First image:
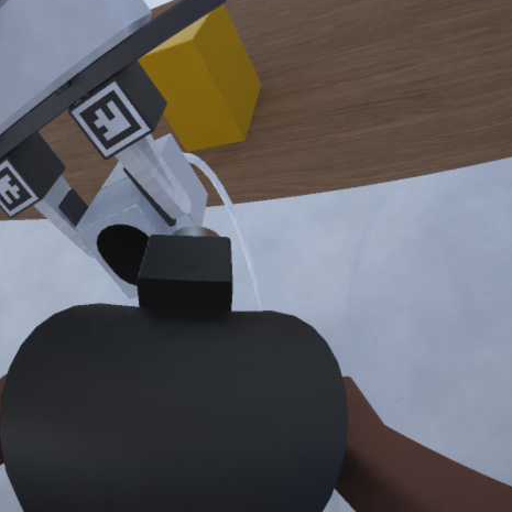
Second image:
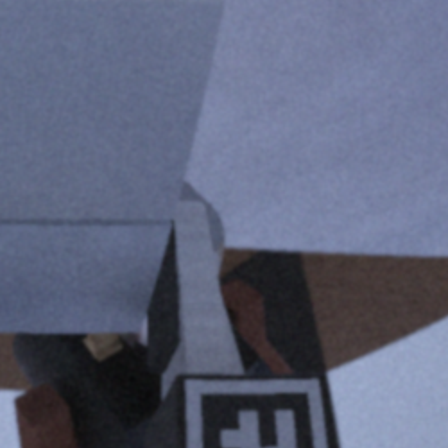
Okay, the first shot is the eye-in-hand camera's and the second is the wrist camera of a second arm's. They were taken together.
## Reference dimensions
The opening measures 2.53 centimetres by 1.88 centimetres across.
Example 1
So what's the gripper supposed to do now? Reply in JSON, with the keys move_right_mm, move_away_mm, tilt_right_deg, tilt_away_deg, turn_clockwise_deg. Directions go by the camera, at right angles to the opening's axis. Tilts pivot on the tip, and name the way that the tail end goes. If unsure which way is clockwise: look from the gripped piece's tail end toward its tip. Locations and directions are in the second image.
{"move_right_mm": -16.1, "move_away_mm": -11.0, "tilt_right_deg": -6, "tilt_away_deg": 1, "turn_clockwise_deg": -30}
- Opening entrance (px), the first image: (132, 257)
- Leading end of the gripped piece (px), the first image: (195, 260)
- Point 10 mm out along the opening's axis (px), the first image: (123, 279)
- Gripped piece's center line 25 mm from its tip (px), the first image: (190, 319)
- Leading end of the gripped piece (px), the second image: (160, 215)
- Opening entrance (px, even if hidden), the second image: (54, 248)
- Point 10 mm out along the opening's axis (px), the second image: (52, 283)
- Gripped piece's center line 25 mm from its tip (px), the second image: (151, 298)
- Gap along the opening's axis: 1 mm
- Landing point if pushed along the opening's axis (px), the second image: (161, 210)
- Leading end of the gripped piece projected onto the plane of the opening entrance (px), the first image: (196, 257)
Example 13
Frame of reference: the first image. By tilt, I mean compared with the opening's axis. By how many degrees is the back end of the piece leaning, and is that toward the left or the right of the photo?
2°, toward the right.
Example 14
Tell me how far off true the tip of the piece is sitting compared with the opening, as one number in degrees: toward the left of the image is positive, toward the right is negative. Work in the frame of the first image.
2°
